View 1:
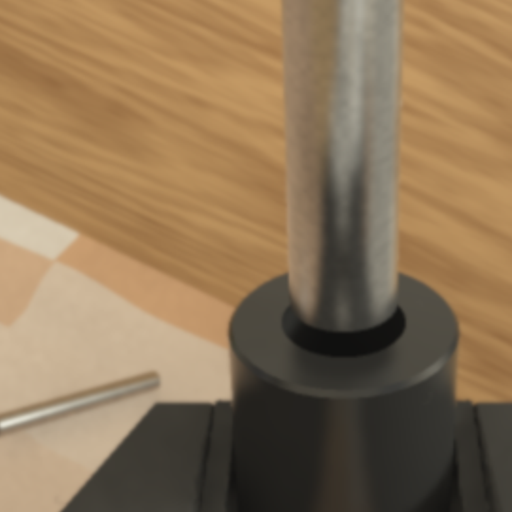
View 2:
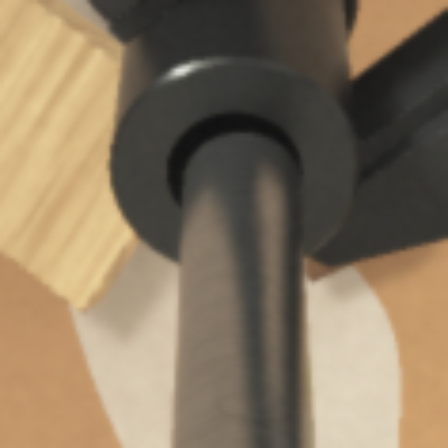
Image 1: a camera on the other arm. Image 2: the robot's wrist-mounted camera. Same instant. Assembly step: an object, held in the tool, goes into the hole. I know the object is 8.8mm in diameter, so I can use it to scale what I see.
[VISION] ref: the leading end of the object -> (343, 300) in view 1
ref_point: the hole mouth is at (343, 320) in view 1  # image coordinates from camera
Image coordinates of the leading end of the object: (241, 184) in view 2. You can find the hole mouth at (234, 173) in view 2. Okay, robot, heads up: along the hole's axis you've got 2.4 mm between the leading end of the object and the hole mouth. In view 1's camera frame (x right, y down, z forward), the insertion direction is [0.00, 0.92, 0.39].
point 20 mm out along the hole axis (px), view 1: (343, 94)
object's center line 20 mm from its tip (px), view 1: (342, 67)
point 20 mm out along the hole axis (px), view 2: (233, 318)
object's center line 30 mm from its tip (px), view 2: (243, 424)
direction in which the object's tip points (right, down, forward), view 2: [0.00, -0.54, 0.84]
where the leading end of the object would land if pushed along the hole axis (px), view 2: (241, 168)
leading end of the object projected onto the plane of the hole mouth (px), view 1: (343, 324)
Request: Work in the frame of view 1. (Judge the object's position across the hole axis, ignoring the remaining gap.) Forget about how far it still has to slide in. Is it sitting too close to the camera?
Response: Yes
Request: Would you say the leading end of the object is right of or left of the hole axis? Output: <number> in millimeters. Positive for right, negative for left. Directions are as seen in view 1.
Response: 0.0
